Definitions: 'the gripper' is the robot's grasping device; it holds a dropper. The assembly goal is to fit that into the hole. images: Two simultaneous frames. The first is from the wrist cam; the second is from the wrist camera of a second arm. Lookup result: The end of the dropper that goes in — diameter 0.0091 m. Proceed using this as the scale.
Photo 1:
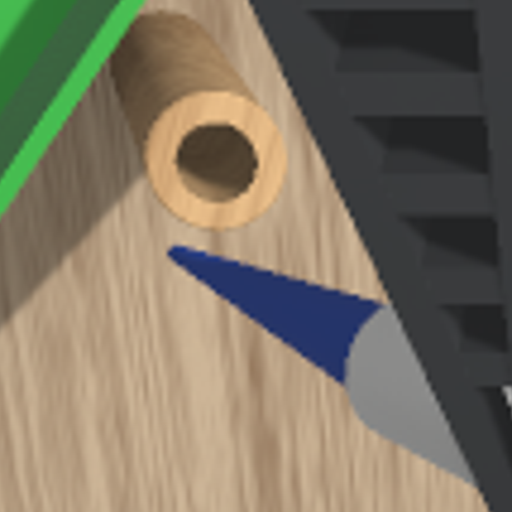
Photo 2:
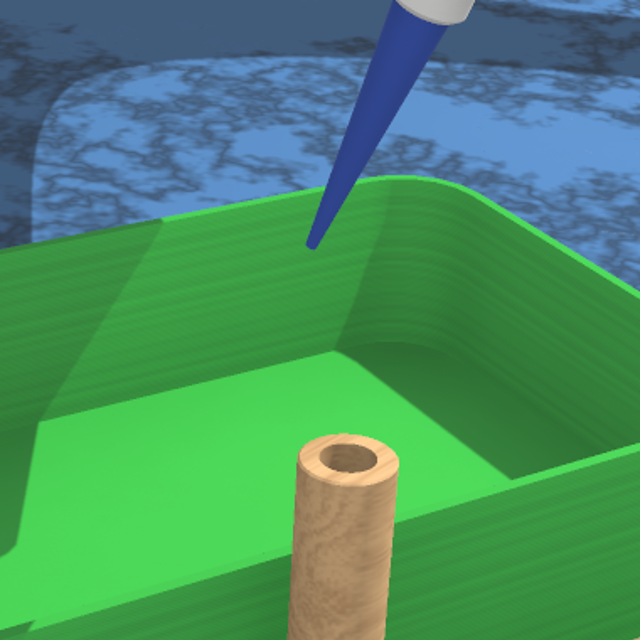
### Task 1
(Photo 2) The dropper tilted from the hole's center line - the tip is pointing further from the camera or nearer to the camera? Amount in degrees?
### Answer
Further, 7°
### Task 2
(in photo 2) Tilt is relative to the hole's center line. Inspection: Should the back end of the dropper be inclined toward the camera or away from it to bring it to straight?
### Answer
The back end should be inclined 7° away from the camera.
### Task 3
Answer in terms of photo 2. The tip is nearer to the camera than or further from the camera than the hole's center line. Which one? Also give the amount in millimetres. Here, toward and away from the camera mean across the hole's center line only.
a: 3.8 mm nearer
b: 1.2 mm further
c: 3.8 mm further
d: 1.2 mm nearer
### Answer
b
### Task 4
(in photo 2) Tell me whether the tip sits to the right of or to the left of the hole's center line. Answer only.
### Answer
Left
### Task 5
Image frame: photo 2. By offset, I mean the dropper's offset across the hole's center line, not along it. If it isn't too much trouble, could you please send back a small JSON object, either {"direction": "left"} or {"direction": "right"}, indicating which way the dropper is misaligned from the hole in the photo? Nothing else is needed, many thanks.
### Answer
{"direction": "left"}
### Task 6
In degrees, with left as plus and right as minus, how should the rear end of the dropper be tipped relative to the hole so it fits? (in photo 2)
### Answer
+19°
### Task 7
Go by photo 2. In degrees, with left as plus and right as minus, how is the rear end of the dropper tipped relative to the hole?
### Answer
-19°
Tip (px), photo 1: (176, 253)
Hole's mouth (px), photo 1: (217, 162)
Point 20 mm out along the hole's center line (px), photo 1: (236, 199)
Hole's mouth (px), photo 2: (348, 457)
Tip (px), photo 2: (310, 246)
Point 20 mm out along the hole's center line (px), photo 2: (355, 349)
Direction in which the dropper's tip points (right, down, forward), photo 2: [-0.38, 0.72, 0.58]
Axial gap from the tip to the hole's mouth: 36.8 mm
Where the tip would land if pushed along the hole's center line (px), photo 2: (299, 451)
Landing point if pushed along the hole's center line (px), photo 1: (149, 177)
